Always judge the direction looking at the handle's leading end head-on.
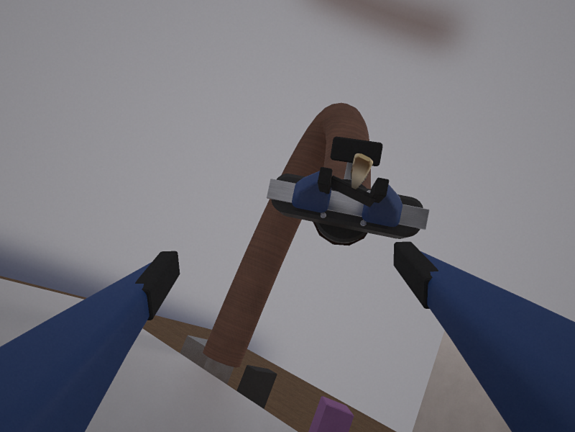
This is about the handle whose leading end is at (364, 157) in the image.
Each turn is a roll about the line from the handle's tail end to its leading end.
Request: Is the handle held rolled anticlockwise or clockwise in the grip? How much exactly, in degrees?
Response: 16° clockwise
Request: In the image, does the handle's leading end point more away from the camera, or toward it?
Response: Toward
